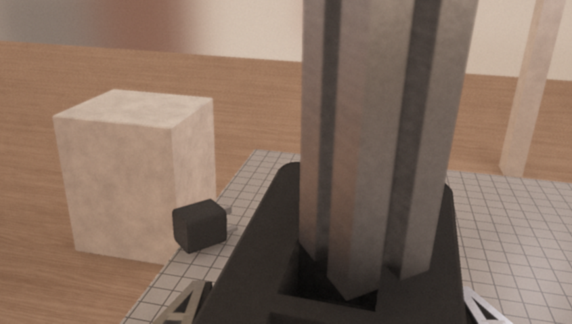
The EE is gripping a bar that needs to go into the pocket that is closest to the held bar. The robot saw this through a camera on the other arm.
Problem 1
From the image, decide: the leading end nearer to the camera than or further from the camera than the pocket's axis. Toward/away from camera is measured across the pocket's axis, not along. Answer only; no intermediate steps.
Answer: Nearer

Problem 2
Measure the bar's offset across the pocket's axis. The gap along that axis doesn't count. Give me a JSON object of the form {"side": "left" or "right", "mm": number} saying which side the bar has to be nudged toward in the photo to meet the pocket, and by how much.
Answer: {"side": "left", "mm": 5.9}

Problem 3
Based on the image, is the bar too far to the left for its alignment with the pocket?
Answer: No

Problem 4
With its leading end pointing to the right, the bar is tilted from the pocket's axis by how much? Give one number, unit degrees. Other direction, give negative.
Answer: 0
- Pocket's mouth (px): (333, 269)
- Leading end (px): (361, 255)
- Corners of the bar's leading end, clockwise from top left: (299, 241), (372, 219), (428, 269), (346, 300)
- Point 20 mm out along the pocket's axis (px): (337, 196)
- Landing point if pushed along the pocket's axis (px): (358, 279)
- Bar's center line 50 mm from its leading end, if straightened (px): (383, 18)
